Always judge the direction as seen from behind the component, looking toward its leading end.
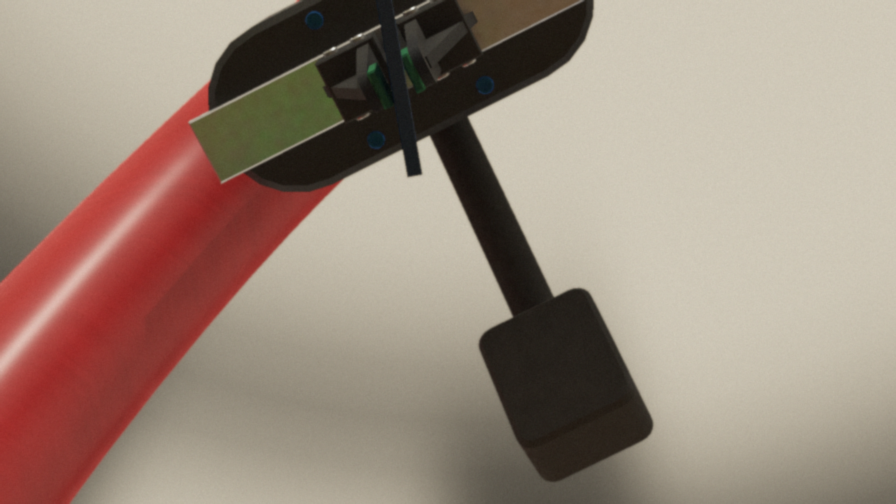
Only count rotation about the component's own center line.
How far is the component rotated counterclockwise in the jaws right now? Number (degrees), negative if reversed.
+17

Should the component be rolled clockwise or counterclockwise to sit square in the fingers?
Clockwise
